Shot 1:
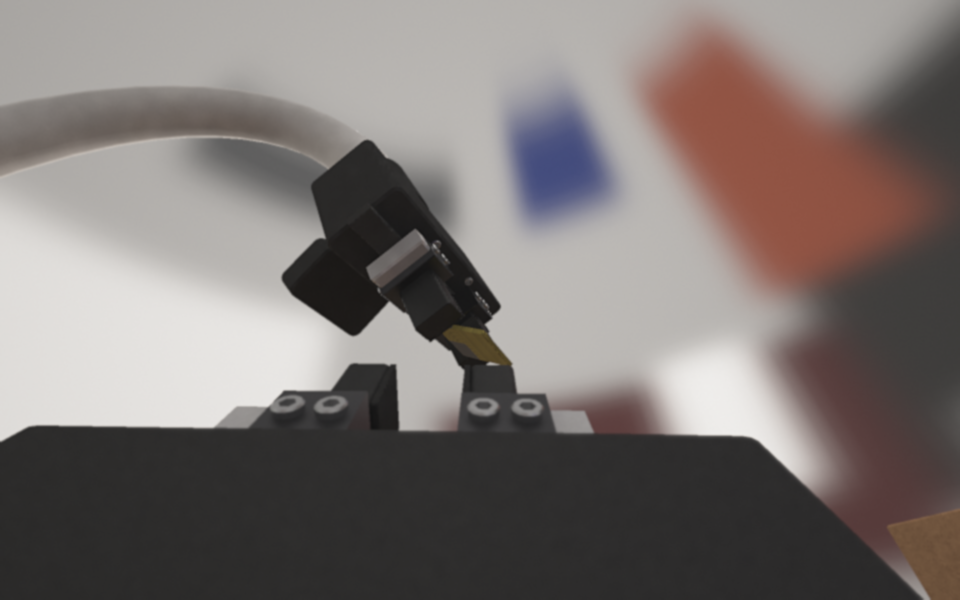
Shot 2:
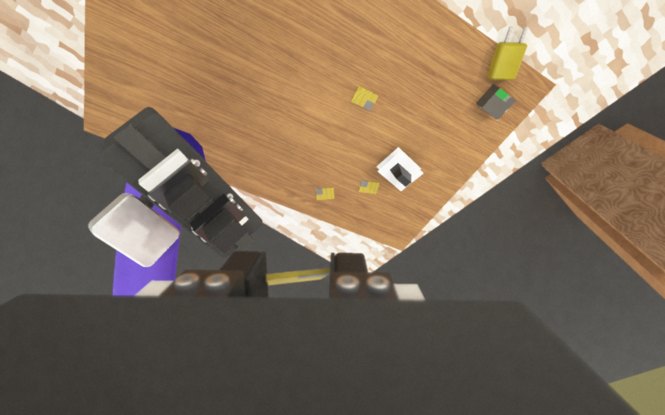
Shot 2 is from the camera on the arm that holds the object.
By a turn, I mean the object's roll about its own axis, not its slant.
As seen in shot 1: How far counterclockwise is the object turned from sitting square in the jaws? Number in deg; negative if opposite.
-7.9
